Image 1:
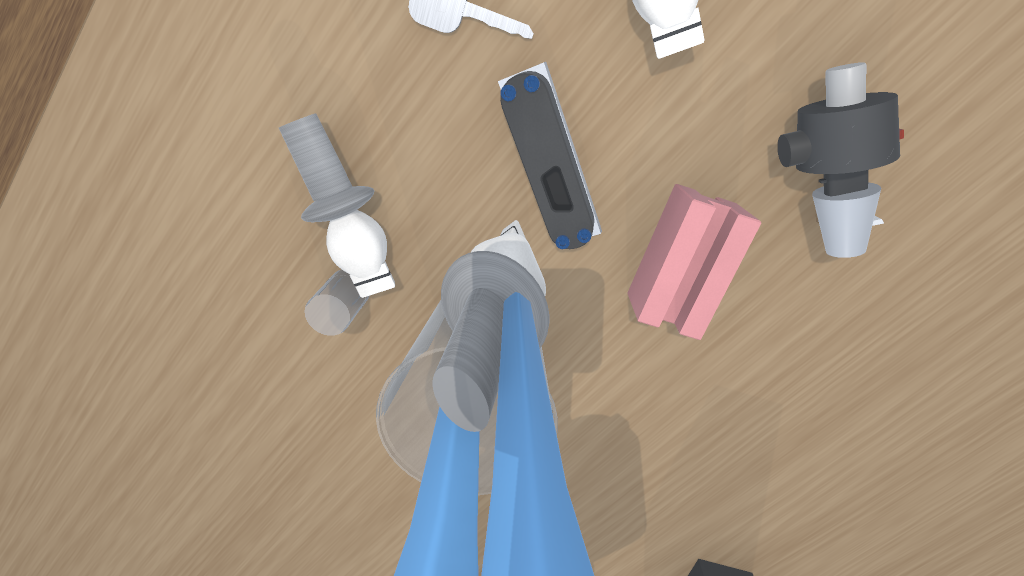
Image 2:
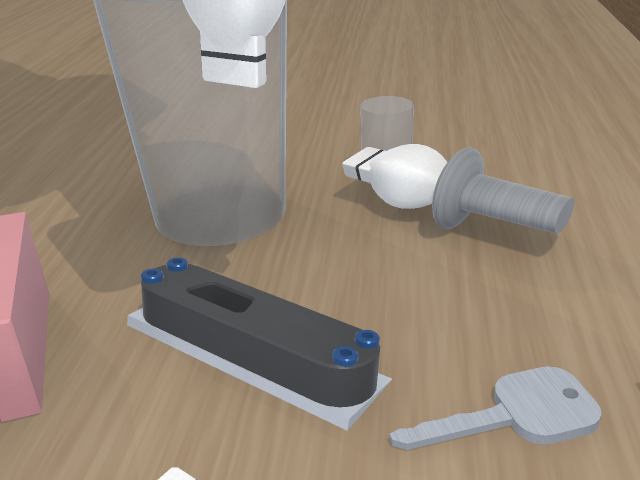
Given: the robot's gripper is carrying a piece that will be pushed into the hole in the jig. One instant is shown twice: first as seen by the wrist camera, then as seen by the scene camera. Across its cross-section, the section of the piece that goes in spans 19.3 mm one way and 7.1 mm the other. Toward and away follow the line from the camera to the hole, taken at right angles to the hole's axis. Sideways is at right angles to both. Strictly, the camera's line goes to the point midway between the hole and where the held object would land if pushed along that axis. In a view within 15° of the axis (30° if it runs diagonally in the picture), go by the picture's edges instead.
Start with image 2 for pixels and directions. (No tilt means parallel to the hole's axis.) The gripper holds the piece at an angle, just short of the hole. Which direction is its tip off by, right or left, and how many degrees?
Right, 2 degrees
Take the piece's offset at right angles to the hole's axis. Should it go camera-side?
Yes.
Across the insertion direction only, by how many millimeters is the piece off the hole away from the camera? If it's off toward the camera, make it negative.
+5.4 mm
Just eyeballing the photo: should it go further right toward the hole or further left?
It should go further left.
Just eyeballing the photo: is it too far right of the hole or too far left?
It's too far right.
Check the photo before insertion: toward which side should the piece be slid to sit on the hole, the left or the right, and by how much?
The left, 4.7 mm
